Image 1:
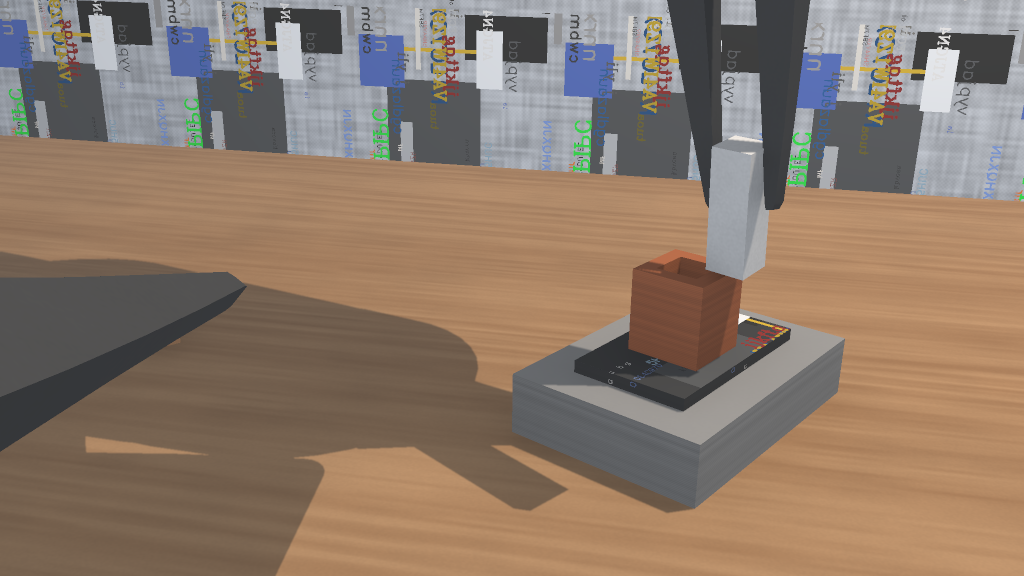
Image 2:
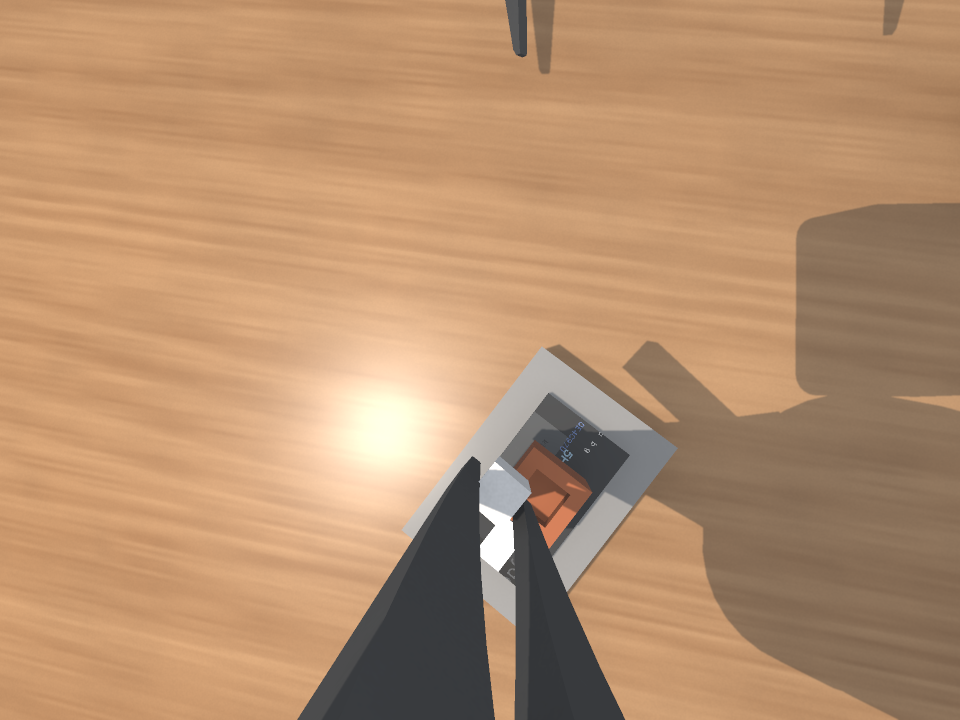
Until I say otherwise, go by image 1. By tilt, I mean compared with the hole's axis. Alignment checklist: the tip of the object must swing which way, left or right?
left

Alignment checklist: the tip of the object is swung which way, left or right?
right

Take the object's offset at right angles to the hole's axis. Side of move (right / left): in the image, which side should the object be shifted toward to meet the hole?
Left

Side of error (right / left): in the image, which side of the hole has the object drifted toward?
Right

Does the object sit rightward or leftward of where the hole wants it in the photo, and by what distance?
Rightward, 11.3 mm

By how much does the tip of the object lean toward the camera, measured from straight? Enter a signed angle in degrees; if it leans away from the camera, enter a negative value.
-5°

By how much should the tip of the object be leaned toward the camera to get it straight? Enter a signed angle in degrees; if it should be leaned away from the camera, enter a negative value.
5°

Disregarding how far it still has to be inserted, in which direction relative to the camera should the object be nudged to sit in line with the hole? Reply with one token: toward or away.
away
